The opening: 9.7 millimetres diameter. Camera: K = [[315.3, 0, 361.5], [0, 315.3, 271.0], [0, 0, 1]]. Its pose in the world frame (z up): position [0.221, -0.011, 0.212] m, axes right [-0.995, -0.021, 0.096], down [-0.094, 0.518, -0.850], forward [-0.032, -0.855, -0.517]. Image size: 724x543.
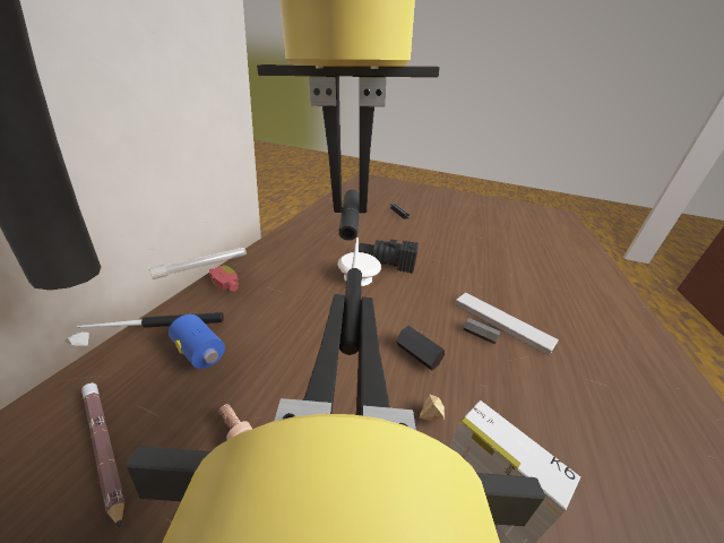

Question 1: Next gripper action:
Tilt the gripped pipette's rear end 11.6° away from the camera, pivoting on its tip. Move the gripped pipette 8 mm left and 2 mm toward the camera. Then push it straight in.
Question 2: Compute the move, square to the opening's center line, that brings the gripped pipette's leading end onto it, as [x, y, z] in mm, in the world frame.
[7.5, 0.5, 2.2]
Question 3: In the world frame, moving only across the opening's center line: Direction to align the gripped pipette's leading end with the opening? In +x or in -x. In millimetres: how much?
+x, 8 mm
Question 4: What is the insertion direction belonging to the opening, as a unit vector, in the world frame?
[0.00, -0.97, 0.24]
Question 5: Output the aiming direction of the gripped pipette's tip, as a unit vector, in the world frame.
[0.00, -1.00, 0.04]
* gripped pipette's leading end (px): [357, 237]
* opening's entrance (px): [348, 233]
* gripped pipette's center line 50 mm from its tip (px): [354, 273]
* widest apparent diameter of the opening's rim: 12 px
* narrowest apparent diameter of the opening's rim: 10 px
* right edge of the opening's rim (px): [354, 234]
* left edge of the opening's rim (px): [341, 232]
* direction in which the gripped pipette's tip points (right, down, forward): [0.02, -0.55, 0.83]
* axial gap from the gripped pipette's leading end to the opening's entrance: 2 mm
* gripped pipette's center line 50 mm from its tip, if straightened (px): [353, 284]
